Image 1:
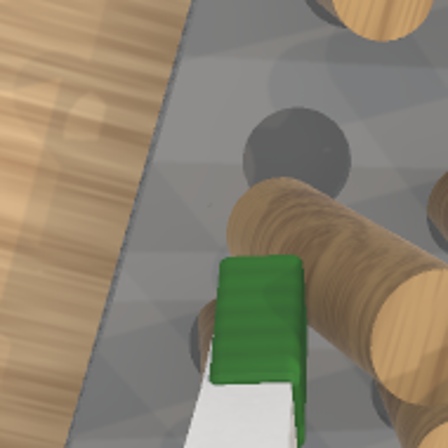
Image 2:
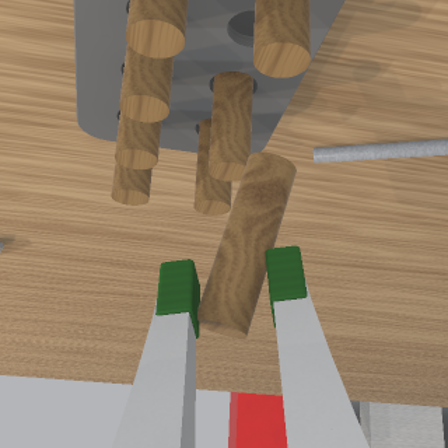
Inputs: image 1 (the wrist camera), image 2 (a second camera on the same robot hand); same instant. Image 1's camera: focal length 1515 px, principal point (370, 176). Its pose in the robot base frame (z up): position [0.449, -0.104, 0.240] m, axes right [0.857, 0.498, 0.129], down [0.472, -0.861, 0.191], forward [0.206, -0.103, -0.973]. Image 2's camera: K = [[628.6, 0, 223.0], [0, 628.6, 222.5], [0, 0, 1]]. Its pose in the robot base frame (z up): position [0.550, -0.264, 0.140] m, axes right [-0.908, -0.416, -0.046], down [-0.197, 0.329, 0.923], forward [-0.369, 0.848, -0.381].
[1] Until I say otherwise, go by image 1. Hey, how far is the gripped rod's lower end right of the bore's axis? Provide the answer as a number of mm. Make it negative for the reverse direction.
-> -5.9
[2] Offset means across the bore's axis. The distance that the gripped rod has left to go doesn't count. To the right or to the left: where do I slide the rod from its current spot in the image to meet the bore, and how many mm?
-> To the right, 5.9 mm
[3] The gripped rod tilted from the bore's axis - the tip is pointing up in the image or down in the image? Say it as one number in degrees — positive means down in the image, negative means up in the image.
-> -1
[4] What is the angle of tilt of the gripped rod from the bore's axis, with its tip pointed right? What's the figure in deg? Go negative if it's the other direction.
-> -15
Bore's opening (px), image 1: (297, 161)
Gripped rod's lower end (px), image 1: (278, 230)
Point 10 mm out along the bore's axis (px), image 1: (302, 173)
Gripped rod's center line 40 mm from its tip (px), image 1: (412, 322)
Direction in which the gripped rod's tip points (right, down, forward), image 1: [-0.38, -0.19, 0.91]
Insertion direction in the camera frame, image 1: [-0.13, -0.19, 0.97]
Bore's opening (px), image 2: (254, 29)
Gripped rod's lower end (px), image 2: (272, 165)
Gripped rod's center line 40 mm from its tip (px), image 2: (227, 307)
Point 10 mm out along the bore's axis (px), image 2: (253, 57)
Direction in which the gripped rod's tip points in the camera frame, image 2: [0.30, -0.89, 0.35]
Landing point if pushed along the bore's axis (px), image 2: (274, 28)
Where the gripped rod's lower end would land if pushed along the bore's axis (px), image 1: (257, 163)
